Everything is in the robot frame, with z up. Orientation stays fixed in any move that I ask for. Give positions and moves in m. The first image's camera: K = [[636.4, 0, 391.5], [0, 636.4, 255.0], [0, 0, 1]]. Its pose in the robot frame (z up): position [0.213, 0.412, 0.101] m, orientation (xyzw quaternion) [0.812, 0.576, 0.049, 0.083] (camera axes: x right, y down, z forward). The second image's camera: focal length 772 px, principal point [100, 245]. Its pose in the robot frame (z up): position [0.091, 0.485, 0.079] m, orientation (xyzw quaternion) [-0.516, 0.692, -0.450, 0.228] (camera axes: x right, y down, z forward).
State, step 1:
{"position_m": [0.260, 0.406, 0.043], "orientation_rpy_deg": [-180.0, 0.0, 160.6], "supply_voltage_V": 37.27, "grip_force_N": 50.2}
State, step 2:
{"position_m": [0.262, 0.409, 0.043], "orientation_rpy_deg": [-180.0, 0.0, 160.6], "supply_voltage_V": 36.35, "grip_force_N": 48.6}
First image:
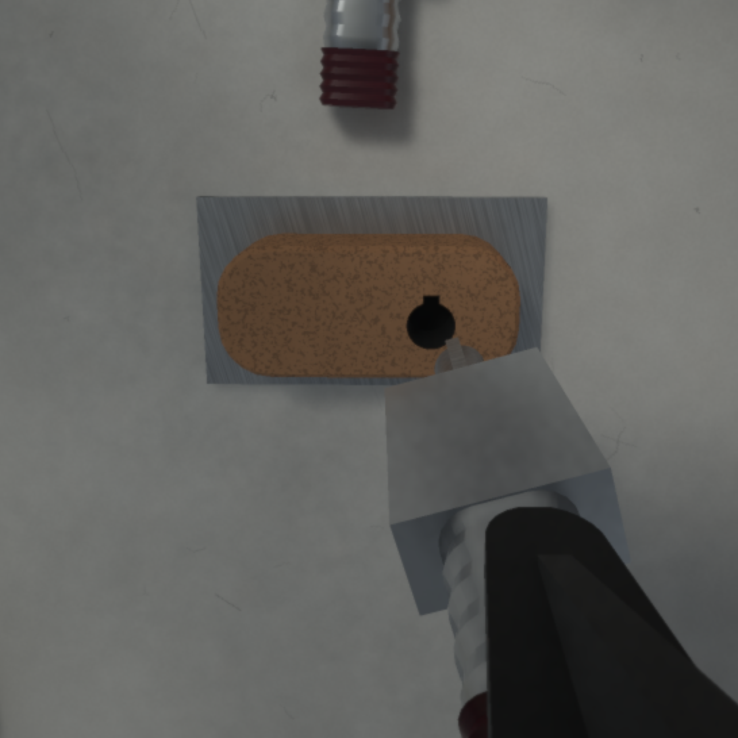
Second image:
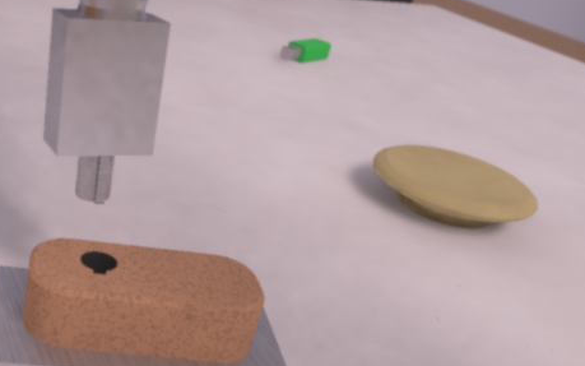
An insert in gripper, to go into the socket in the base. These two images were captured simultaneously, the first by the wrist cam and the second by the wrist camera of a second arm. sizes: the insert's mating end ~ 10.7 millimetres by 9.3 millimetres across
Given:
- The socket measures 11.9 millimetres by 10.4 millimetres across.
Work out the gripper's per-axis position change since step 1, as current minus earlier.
[0.002, 0.003, 0.000]
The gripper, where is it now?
[0.262, 0.409, 0.043]
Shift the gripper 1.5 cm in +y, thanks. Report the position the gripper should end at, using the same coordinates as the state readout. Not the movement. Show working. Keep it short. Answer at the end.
Now at [0.262, 0.409, 0.043]
Move by [0.000, 0.015, 0.000]
x: 0.262 + 0.000 = 0.262
y: 0.409 + 0.015 = 0.424
z: 0.043 + 0.000 = 0.043
Answer: [0.262, 0.424, 0.043]
